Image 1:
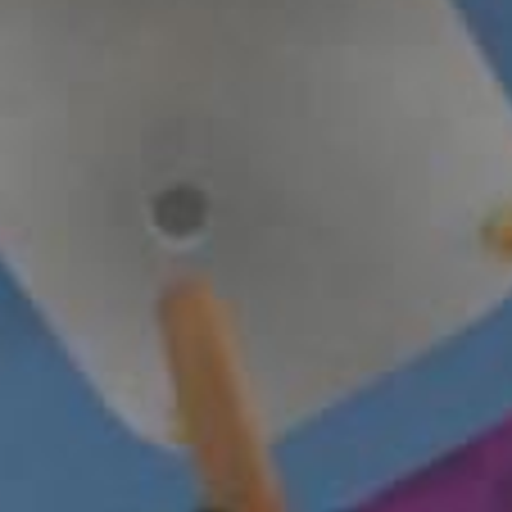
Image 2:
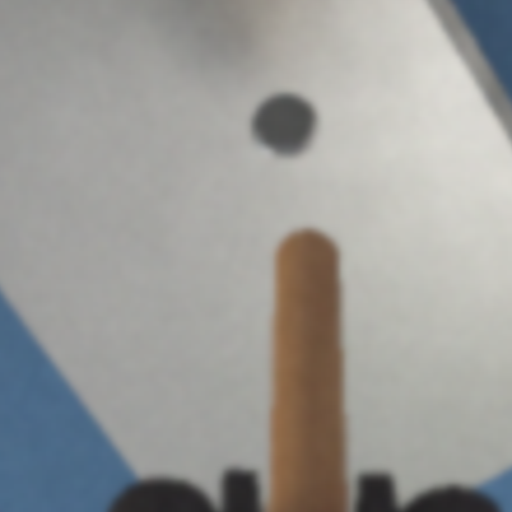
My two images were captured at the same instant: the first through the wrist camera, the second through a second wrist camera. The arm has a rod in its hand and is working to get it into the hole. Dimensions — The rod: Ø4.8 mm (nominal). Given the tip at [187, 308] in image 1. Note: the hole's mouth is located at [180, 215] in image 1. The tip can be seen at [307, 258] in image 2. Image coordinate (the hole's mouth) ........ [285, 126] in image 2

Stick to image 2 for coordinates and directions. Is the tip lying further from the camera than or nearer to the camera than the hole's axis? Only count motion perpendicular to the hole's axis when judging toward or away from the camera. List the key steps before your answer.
Image 2: tip at [307, 258], hole at [285, 126]
Image 1: tip at [187, 308], hole at [180, 215]
Let g be the gap along the axis, d the offset away from image 2's camera, and s the offset to the right in image 2
s ≈ 0.6 mm
In image 2 it looks 9.7 mm out along the axis: 0.33 g + 0.94 d = 9.7
In image 1 it looks 6.9 mm out along the axis: 0.33 g - 0.94 d - 0.02 s = 6.9
Solving: g = 25.2 mm, d = 1.5 mm
Final answer: further

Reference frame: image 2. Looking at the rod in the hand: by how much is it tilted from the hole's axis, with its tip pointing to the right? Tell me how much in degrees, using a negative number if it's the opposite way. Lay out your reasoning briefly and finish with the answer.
Tip at [307, 258]
30 mm back along its center line: [308, 458]
If it were straight, that would be at [328, 448]
The difference has a component of 21.6 px to the left
At about 16.28 px/mm, that's 21.6 / 16.28 = 1.3 mm
Its back end leans asin(1.3 / 30) = 2° that way, so its tip points to the right
Final answer: 2

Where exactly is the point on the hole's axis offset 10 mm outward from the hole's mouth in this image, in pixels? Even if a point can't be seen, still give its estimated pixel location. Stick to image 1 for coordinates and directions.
[186, 255]

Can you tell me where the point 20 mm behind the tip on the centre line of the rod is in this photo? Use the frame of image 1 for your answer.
[216, 410]

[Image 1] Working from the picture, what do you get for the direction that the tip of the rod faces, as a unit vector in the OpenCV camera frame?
[-0.06, -0.46, 0.89]

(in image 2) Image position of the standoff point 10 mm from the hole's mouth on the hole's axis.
[289, 169]

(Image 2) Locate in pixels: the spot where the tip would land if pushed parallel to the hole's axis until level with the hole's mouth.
[293, 141]

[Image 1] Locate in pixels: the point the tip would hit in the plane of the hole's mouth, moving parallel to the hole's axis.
[171, 201]
